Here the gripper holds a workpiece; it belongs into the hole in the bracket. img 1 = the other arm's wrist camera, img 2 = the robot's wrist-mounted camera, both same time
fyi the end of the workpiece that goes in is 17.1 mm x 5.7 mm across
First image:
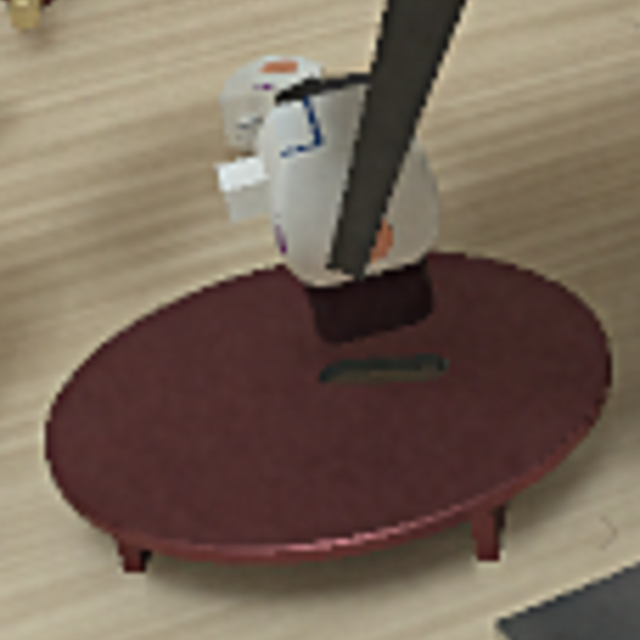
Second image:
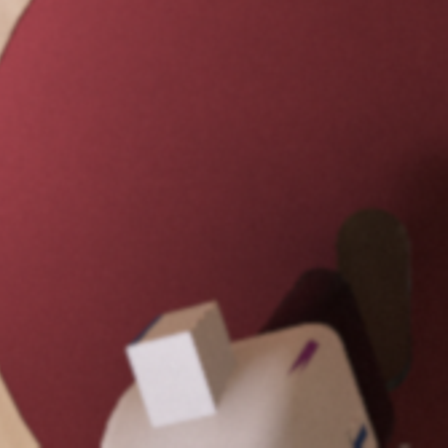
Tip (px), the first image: [376, 320]
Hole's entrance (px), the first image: [383, 370]
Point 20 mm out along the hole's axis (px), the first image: [360, 243]
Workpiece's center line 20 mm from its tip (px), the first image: [352, 211]
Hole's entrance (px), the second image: [373, 301]
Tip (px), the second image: [346, 352]
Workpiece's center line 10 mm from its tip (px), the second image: [316, 406]
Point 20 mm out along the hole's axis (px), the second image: [386, 394]
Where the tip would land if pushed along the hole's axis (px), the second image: [343, 311]
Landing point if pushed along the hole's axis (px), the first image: [387, 380]

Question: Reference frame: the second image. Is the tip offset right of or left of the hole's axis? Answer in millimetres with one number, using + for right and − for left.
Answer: -3

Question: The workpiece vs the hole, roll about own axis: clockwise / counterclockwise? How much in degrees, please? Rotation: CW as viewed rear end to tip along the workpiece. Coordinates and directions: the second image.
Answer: Counterclockwise, 19.2°

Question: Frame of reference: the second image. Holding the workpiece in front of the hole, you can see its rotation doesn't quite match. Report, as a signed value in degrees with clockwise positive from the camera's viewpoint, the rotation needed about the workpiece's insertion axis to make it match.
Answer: +19.2 degrees

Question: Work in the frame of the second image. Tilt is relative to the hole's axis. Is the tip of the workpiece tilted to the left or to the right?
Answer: The tip is tilted to the right.

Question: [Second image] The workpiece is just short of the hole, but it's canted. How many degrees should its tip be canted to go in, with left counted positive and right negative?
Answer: +17.0°

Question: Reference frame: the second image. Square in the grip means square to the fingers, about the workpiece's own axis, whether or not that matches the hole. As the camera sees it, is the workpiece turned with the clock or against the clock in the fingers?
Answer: against

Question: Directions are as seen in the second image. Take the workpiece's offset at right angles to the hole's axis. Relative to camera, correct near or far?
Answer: Near

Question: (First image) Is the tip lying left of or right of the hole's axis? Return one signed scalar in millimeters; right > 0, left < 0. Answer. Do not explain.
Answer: 0
